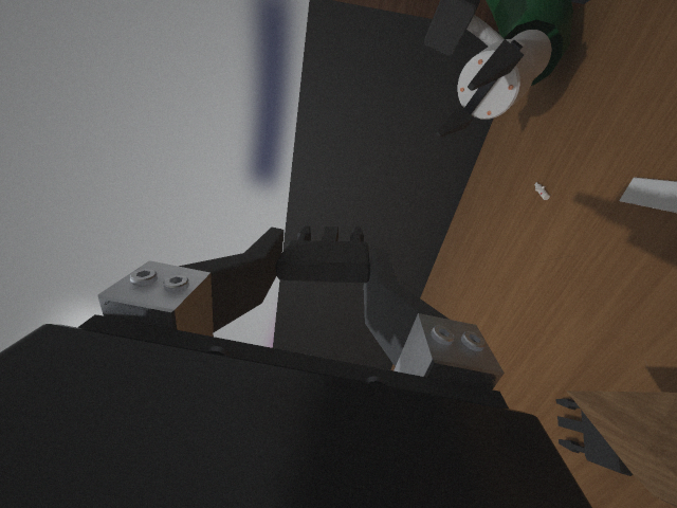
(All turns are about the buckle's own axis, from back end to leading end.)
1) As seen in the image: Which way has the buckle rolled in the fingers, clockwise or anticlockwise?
Anticlockwise
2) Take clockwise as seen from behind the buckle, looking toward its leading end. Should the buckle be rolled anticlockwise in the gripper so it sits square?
No
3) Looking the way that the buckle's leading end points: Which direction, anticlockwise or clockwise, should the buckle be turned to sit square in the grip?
Clockwise
